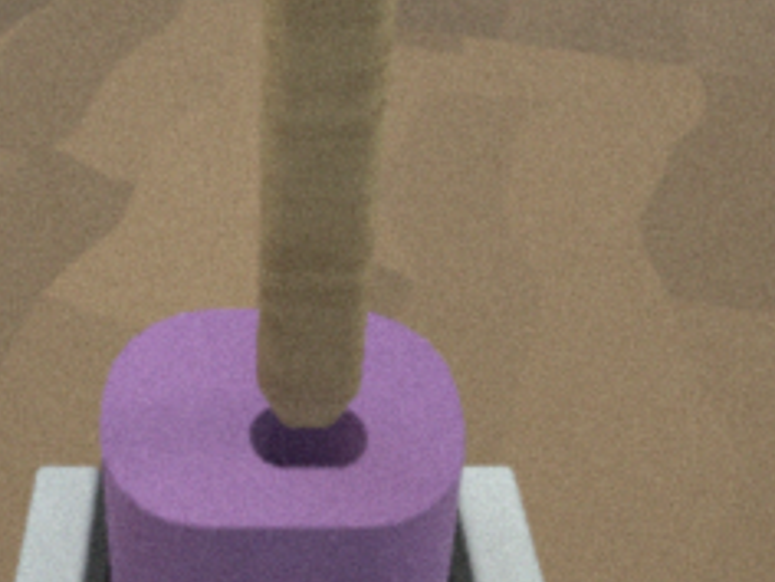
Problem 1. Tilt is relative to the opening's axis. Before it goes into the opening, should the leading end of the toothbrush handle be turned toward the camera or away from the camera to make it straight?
toward
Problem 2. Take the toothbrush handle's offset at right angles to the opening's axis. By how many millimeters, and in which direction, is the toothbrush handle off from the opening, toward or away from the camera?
1.6 mm away from the camera
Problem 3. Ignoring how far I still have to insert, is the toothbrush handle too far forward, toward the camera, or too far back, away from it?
It's too far back.
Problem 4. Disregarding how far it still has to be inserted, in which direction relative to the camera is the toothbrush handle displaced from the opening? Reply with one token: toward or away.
away
